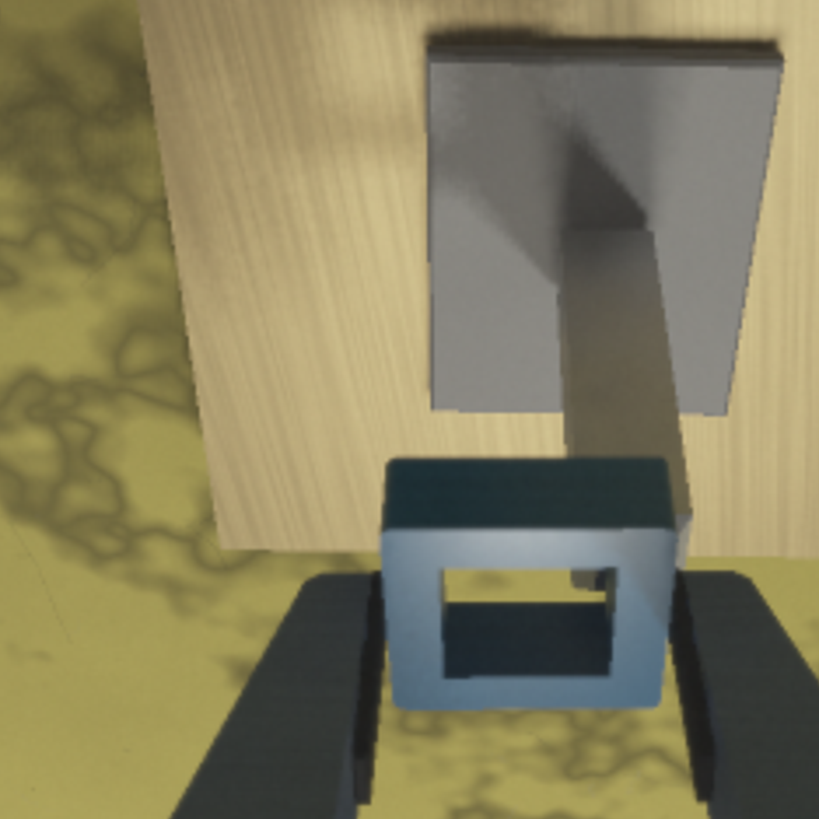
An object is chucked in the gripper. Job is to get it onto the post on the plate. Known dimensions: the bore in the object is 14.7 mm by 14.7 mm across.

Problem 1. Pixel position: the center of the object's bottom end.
[526, 549]
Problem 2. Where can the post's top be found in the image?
[632, 568]
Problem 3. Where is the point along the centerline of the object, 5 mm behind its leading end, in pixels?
[526, 593]
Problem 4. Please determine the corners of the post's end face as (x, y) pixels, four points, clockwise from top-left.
[599, 544], [671, 545], [664, 592], [594, 591]
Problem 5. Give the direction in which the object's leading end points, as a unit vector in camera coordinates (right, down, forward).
[0.00, -0.63, 0.78]
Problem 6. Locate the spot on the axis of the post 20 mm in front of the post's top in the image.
[650, 760]
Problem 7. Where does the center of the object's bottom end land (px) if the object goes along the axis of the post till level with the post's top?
[525, 540]
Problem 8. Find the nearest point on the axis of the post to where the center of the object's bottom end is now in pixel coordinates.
[633, 578]
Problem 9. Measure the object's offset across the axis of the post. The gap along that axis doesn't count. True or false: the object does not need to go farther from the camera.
False
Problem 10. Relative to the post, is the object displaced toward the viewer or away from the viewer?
Toward the viewer
